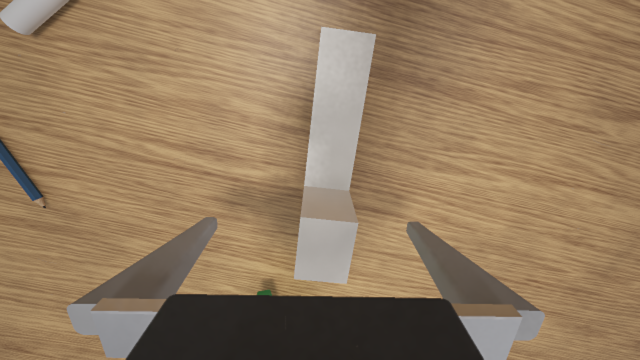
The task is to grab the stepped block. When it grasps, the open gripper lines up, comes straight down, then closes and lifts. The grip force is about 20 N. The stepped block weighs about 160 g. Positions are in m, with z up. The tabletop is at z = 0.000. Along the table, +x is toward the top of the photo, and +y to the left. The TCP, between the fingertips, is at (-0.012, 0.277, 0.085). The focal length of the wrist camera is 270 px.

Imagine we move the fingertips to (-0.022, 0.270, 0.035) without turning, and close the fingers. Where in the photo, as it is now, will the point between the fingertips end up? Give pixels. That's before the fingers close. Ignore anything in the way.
(323, 202)

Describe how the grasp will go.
It's held firmly, and lifts cleanly.

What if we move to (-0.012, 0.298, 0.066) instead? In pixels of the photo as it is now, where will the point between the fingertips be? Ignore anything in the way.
(279, 209)

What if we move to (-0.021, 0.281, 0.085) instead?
(305, 238)

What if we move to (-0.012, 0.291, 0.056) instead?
(291, 202)

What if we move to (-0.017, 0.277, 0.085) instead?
(312, 233)
